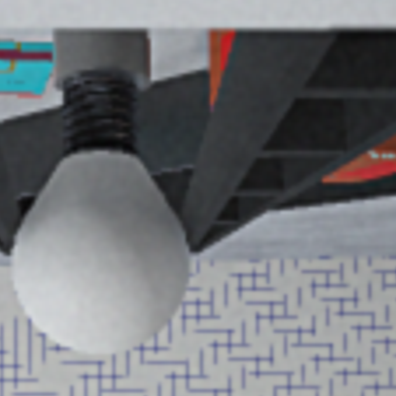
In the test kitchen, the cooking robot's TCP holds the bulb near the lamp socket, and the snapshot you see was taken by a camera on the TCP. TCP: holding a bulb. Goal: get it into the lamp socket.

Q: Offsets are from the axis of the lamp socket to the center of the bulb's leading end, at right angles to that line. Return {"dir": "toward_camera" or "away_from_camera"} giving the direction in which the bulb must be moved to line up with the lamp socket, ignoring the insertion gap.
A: {"dir": "away_from_camera"}
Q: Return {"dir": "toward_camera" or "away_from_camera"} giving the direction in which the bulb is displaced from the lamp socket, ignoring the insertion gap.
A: {"dir": "toward_camera"}
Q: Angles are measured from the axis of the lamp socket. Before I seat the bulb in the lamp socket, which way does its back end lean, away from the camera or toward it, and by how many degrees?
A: Toward the camera, by 6 degrees.
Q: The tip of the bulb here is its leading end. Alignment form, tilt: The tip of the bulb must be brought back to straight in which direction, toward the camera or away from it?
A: The tip must be brought back 6° toward the camera.
